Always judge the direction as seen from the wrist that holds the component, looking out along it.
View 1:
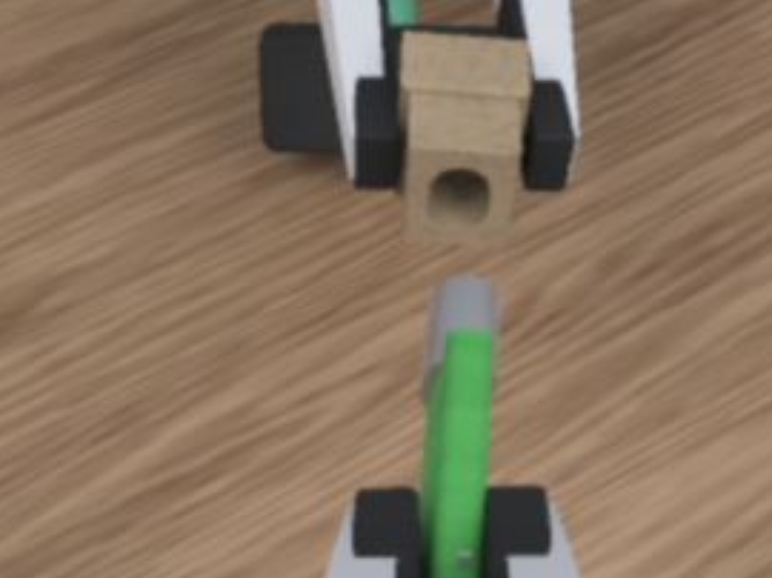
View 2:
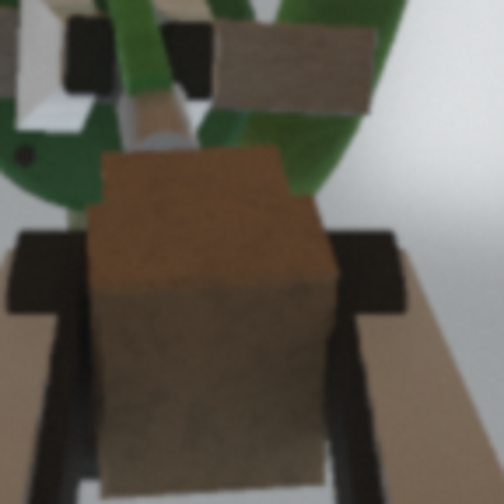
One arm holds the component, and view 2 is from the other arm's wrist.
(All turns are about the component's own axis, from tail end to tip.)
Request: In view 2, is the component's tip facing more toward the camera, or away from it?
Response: toward

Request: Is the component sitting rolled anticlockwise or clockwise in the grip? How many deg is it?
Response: clockwise, 12 deg
